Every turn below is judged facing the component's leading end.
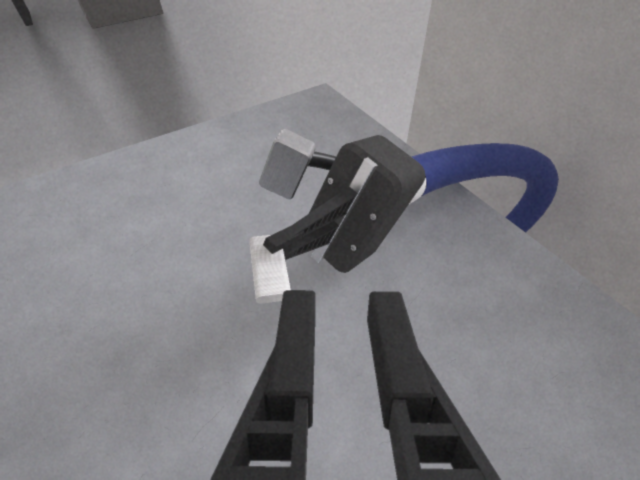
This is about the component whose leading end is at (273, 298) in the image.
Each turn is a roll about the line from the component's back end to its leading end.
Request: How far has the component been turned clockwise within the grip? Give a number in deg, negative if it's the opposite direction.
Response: -18
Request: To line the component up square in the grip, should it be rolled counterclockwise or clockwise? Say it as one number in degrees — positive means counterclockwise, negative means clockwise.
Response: -18
